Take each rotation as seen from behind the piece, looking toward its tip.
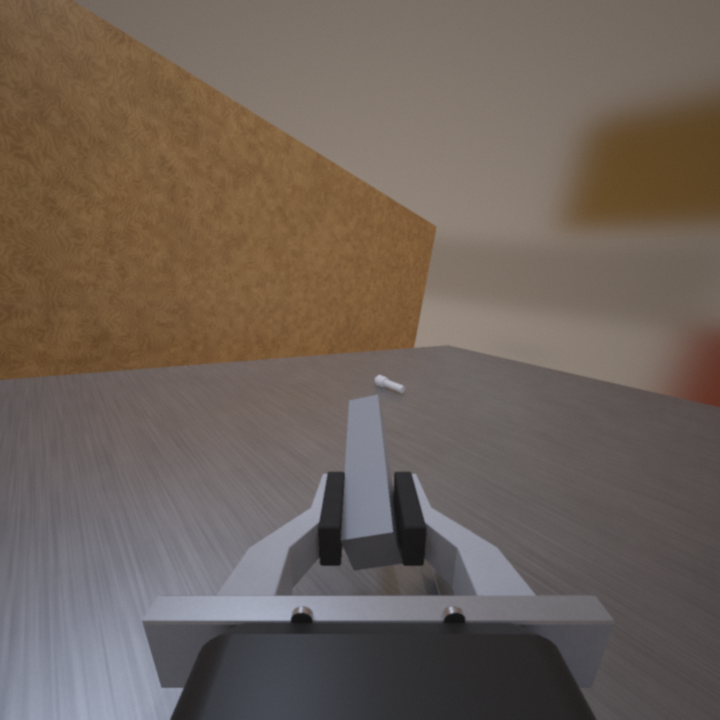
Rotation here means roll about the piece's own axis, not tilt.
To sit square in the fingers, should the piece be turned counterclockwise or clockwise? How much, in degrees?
14° clockwise
